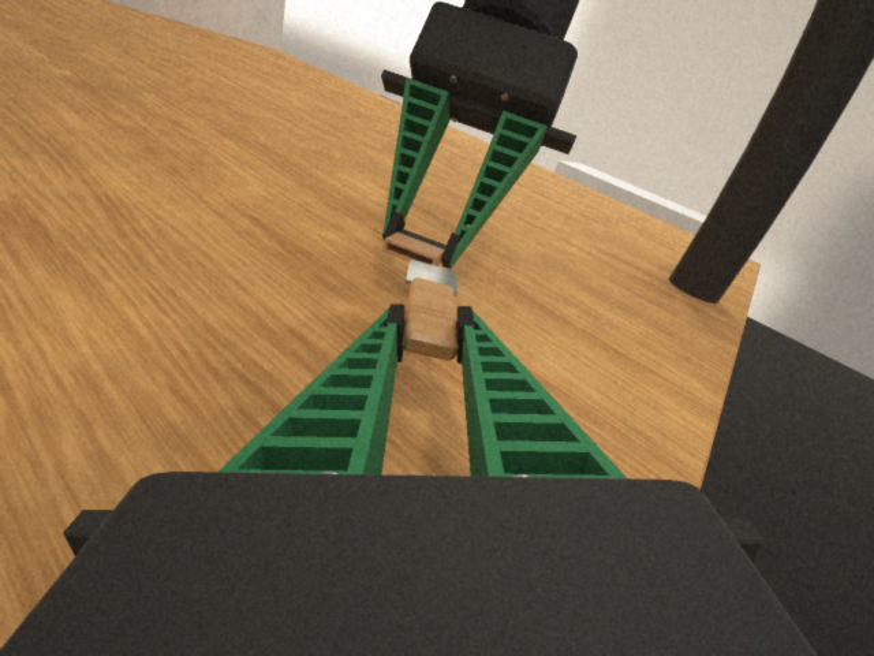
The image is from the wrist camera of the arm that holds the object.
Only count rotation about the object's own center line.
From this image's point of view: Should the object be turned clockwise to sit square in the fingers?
no

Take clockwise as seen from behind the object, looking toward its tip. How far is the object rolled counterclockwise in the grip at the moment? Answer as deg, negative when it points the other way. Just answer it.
-13

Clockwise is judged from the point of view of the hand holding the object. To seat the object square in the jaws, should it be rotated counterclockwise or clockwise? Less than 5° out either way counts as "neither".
counterclockwise

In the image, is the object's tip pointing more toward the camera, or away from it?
away

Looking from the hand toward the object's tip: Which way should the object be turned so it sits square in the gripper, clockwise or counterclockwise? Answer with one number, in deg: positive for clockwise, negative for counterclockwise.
-13
